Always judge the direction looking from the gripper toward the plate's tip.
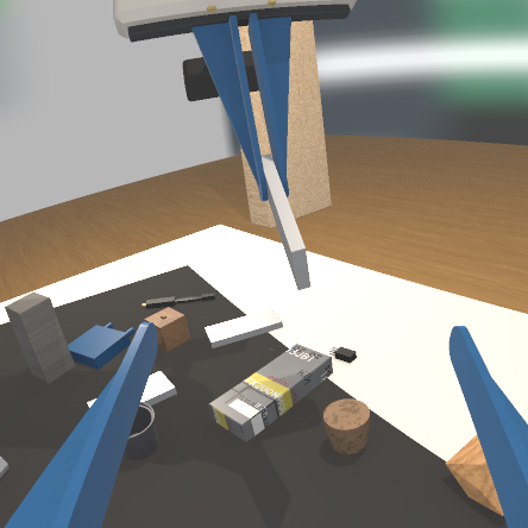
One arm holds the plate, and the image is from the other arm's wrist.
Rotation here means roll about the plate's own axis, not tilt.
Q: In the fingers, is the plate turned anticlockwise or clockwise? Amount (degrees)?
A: clockwise, 7°
